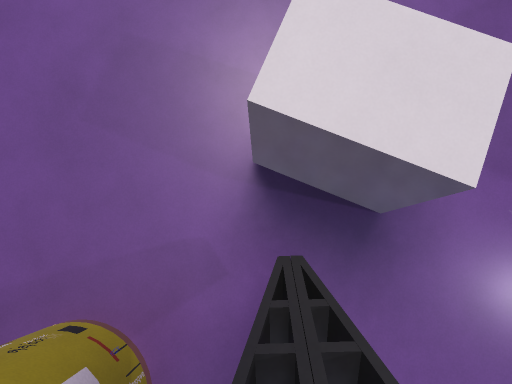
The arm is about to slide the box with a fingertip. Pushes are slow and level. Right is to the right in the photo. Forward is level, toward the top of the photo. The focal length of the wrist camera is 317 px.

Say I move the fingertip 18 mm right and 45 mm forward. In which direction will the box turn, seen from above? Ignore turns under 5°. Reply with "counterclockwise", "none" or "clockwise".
none
